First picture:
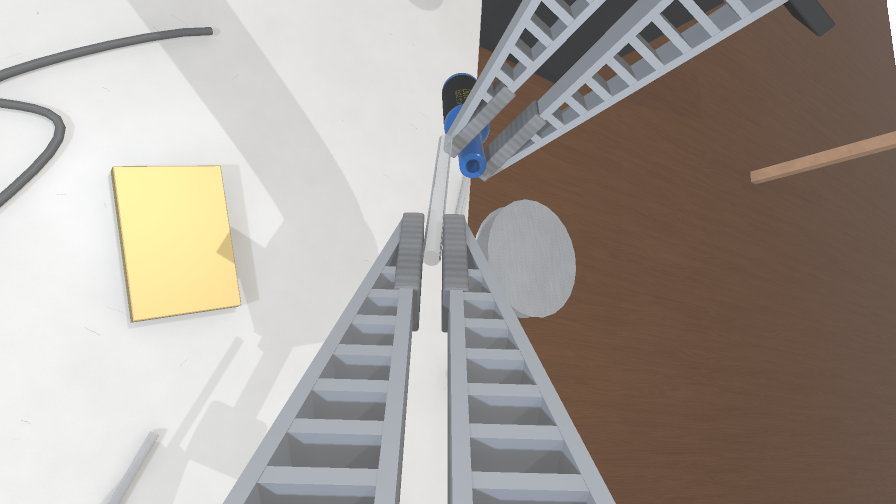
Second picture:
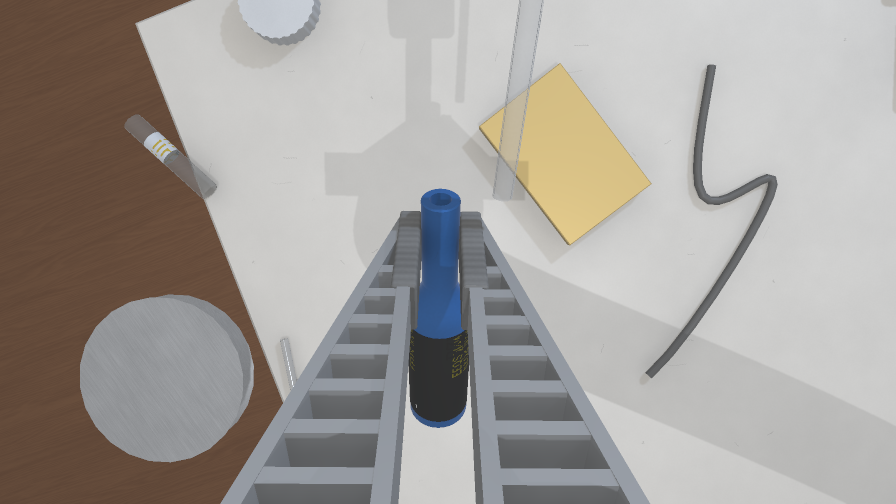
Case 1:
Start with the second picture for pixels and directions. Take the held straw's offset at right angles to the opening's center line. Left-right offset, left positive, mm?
-17 mm
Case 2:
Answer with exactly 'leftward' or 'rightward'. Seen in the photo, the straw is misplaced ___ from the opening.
rightward
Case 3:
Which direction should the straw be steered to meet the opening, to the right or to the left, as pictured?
It should be steered to the left.
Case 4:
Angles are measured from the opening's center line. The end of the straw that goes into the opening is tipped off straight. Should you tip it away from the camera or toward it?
away
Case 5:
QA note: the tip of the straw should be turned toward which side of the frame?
Right
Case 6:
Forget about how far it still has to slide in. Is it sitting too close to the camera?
Yes
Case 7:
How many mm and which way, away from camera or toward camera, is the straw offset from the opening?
1 mm toward the camera.
